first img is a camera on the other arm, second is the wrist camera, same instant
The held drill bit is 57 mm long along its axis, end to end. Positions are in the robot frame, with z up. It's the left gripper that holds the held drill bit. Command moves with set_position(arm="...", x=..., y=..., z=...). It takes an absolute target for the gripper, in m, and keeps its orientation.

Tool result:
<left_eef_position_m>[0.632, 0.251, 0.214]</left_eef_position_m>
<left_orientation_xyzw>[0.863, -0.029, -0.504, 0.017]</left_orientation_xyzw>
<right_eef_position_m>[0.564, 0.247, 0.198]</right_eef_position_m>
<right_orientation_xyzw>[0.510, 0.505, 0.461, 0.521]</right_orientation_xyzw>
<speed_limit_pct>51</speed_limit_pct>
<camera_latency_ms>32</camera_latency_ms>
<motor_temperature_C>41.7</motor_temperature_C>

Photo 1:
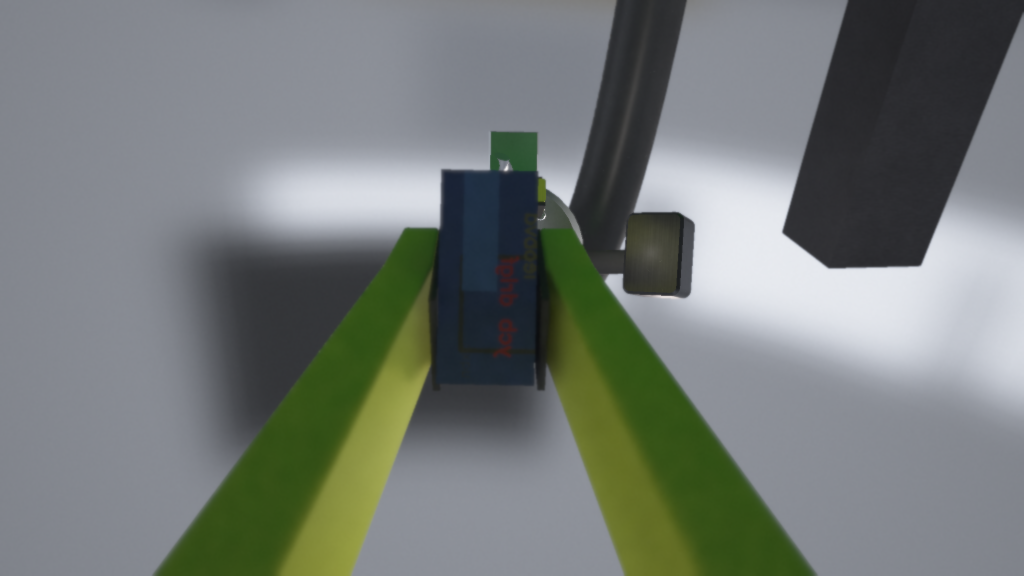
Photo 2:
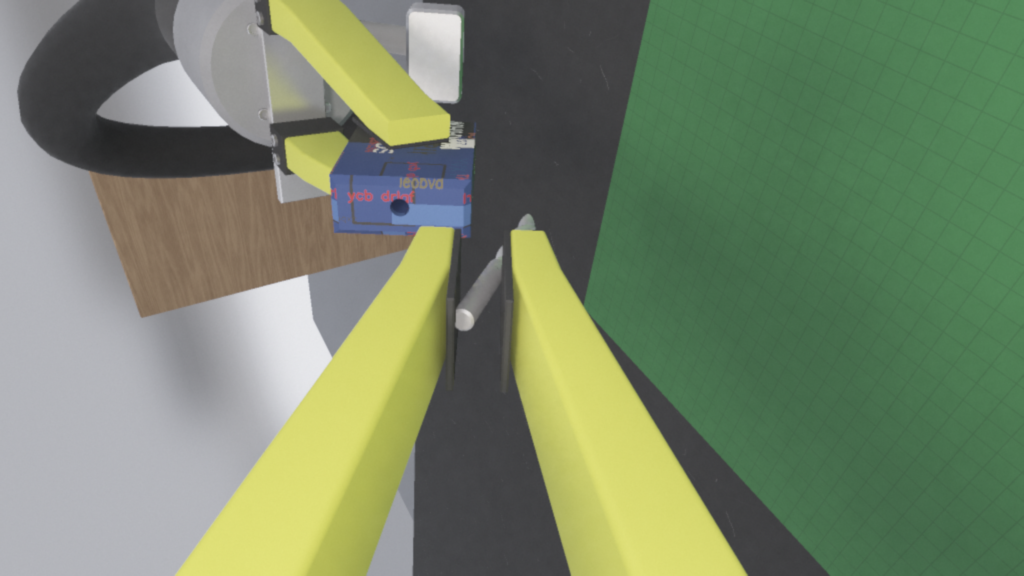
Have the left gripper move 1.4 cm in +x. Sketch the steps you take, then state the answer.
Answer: Now at [0.632, 0.251, 0.214]
Move by [0.014, 0.000, 0.000]
x: 0.632 + 0.014 = 0.646
y: 0.251 + 0.000 = 0.251
z: 0.214 + 0.000 = 0.214
Final answer: set_position(arm="left", x=0.646, y=0.251, z=0.214)
